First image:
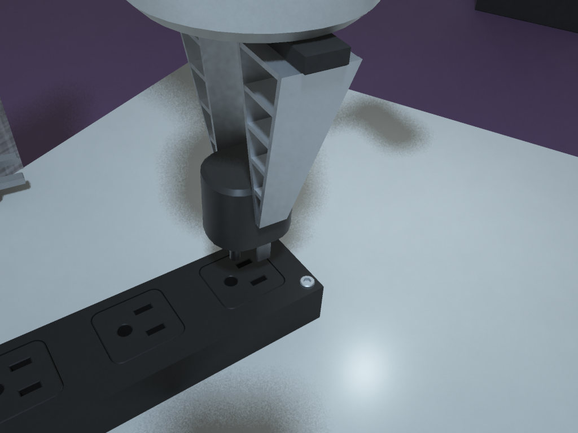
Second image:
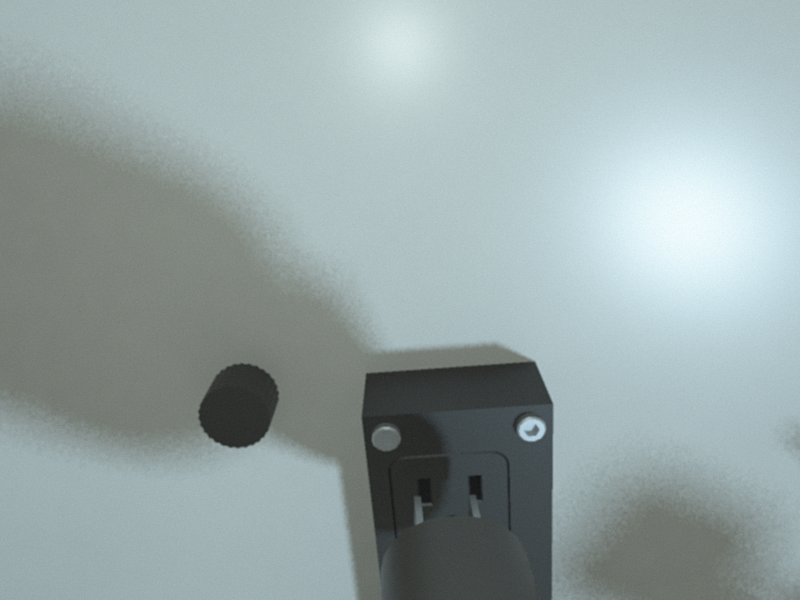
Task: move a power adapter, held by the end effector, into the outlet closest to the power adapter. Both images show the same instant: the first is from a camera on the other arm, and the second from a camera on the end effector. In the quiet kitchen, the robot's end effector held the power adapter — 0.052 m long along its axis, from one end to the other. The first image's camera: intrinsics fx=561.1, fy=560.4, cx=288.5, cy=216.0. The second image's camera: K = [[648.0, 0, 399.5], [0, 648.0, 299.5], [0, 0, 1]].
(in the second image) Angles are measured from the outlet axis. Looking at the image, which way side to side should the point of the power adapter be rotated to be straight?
Right

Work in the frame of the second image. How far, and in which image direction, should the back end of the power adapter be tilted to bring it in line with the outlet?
2° to the left

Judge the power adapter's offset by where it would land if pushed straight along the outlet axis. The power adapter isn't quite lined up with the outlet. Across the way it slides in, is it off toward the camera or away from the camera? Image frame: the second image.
toward

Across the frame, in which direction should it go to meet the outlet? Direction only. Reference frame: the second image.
right

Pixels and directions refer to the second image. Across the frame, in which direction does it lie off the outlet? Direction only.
left

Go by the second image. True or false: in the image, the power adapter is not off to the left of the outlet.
False

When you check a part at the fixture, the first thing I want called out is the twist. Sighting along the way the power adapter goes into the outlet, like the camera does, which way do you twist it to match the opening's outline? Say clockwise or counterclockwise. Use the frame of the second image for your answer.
counterclockwise

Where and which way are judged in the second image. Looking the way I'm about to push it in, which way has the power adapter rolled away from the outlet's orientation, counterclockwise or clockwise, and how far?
Clockwise, 5°.

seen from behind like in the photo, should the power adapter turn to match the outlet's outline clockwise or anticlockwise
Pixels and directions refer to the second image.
anticlockwise
